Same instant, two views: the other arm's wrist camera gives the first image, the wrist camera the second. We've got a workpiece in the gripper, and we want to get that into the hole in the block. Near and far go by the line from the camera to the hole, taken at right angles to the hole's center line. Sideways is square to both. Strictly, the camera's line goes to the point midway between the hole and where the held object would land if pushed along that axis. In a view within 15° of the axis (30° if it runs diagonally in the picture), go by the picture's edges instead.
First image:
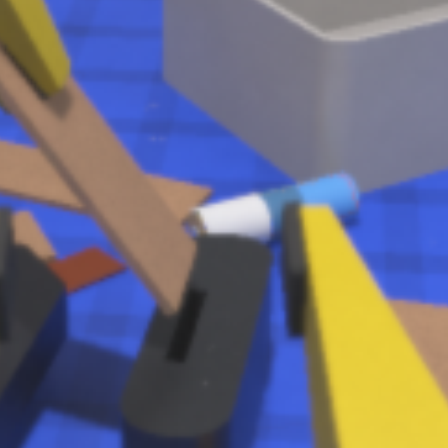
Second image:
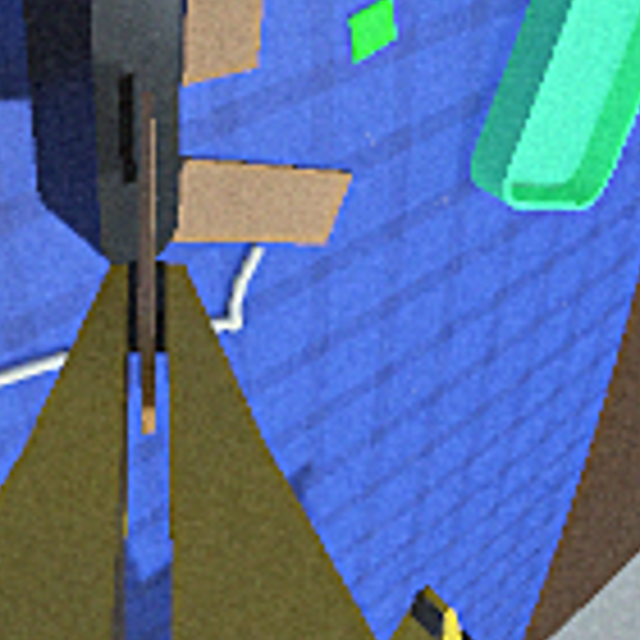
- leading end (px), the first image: (183, 280)
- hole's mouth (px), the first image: (186, 324)
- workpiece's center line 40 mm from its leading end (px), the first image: (78, 141)
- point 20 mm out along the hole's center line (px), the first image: (187, 248)
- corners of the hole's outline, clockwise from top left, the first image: (188, 289), (208, 291), (184, 362), (164, 360)
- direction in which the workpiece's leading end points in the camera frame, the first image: [0.57, 0.75, 0.34]
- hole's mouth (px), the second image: (127, 130)
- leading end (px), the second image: (149, 145)
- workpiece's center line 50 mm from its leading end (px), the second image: (148, 275)
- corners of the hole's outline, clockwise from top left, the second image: (117, 76), (133, 71), (136, 181), (120, 186)
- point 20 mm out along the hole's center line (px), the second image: (176, 163)
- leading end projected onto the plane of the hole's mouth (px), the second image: (123, 127)
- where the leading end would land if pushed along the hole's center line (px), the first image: (182, 321)
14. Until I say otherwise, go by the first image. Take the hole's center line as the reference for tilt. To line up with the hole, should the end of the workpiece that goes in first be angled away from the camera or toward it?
away
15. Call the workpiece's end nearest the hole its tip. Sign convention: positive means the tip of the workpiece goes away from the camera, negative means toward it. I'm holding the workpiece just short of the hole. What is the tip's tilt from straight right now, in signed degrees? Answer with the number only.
-6
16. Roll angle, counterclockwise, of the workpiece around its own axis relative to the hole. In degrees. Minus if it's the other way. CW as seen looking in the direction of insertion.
1
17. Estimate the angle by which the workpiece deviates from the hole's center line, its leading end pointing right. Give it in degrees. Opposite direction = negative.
34
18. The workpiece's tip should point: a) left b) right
a
